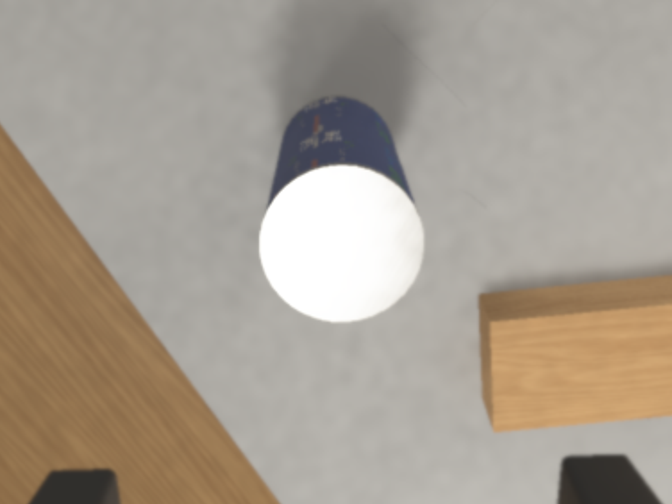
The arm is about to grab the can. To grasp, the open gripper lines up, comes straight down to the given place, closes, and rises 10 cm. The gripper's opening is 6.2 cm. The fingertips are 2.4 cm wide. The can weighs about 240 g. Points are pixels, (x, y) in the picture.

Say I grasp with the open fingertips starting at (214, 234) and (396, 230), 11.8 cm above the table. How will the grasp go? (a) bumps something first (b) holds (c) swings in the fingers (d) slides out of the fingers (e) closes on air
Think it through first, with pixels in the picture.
Way in: a finger hits the can at (414, 278).
Answer: a
